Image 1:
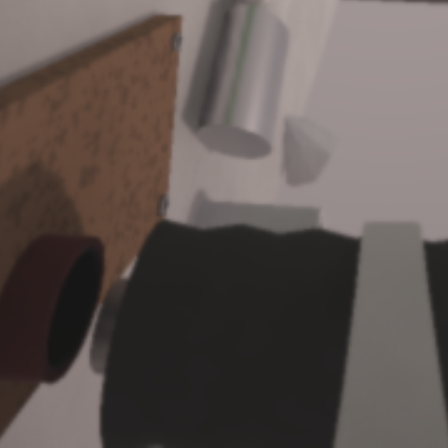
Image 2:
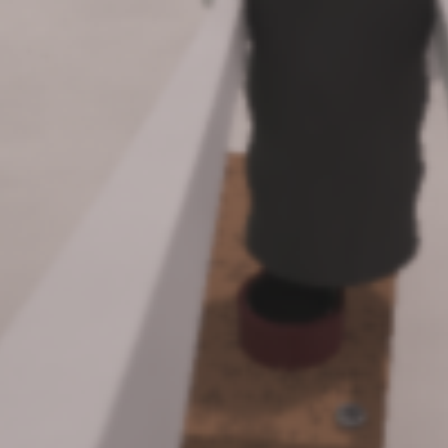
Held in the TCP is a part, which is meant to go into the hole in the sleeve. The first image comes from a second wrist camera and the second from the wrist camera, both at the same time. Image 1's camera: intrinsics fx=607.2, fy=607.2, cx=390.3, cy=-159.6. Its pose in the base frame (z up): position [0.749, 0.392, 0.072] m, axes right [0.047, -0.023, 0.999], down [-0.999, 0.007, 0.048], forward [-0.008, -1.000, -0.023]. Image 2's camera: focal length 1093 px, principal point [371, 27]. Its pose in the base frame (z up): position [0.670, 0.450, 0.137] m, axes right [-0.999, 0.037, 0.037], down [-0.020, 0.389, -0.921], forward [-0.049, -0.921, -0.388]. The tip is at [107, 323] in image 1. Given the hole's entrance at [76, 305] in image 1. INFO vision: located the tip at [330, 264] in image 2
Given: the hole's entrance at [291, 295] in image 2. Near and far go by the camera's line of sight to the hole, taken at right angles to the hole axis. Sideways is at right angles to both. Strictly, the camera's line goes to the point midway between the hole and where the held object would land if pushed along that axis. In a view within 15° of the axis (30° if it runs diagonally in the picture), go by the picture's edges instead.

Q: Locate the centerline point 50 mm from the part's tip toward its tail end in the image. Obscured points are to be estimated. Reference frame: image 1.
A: [409, 340]
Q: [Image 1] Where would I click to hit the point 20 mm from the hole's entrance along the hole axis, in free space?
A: [202, 314]
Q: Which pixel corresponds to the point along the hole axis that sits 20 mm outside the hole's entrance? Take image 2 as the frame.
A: [292, 193]
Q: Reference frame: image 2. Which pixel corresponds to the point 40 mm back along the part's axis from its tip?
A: [339, 49]
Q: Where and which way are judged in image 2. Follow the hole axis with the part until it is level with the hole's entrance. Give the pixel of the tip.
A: [330, 278]
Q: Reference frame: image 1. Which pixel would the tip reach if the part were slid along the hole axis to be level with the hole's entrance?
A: [90, 322]
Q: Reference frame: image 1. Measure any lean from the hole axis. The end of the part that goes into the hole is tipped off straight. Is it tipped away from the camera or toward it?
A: toward
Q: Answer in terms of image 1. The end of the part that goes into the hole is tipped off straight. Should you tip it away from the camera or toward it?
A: away
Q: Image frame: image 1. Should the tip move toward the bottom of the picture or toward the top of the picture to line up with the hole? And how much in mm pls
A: up, 2.0 mm
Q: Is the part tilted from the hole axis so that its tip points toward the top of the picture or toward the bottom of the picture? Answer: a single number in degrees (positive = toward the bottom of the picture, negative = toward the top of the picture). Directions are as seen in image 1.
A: 1
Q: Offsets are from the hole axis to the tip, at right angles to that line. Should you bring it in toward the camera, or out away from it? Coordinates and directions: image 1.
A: In toward the camera
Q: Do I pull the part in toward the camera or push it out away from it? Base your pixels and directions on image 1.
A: Pull it in toward the camera, 8.0 mm.
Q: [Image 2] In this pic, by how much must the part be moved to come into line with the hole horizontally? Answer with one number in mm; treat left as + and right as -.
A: +6.6 mm
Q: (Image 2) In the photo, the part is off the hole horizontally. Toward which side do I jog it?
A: The left side
